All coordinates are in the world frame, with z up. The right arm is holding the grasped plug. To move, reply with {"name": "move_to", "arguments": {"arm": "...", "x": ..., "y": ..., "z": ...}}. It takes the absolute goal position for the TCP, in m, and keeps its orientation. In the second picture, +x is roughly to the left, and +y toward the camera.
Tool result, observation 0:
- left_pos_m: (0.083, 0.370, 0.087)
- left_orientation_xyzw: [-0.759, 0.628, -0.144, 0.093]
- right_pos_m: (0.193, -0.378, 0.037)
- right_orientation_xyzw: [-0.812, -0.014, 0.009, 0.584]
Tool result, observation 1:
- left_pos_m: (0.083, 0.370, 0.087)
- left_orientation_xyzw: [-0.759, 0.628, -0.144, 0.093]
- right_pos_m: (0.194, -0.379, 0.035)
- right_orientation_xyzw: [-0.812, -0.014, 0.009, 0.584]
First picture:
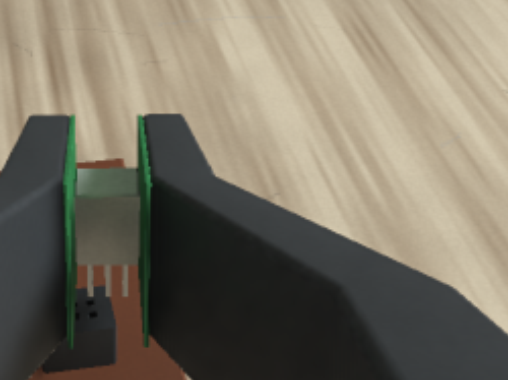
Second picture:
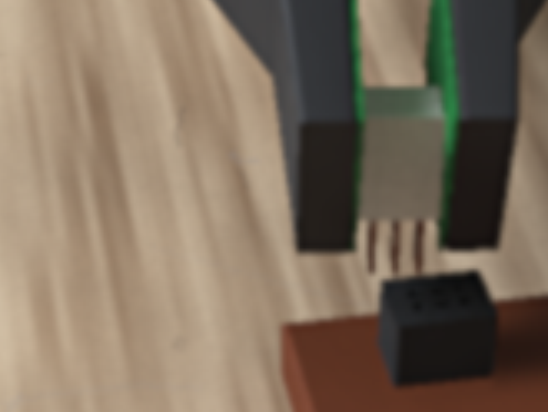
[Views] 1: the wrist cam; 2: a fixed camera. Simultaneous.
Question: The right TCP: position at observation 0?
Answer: (0.193, -0.378, 0.037)

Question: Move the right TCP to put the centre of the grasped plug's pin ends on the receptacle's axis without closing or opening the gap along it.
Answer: {"name": "move_to", "arguments": {"arm": "right", "x": 0.189, "y": -0.379, "z": 0.035}}

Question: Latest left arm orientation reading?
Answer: [-0.759, 0.628, -0.144, 0.093]
